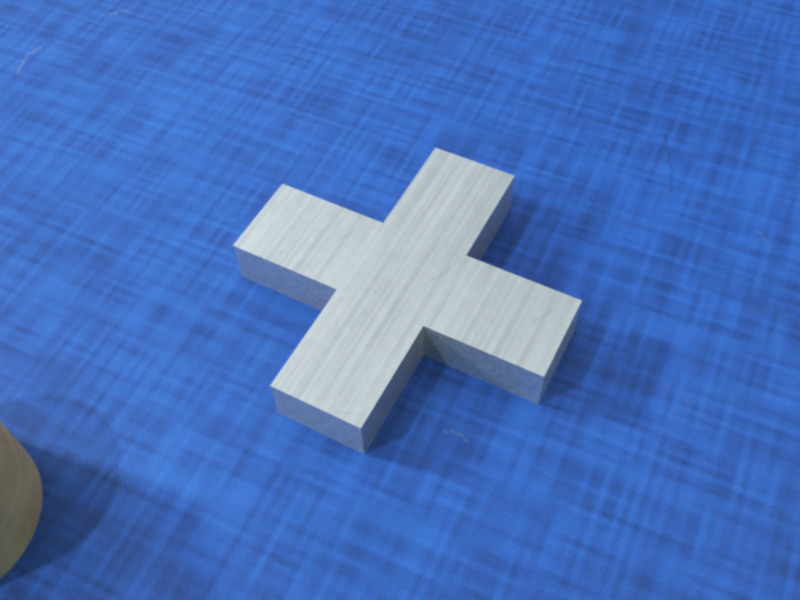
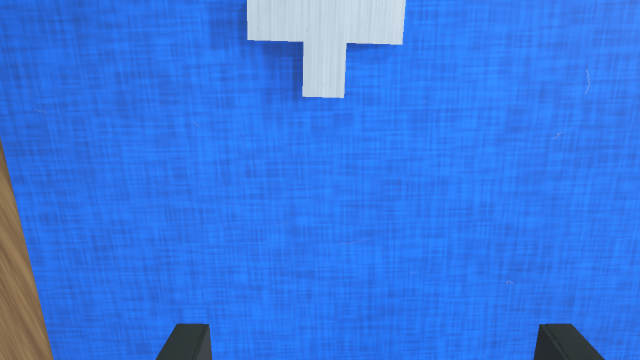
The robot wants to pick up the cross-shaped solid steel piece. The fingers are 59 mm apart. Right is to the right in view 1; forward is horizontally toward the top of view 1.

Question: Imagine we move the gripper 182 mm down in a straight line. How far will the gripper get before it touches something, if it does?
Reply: All the way
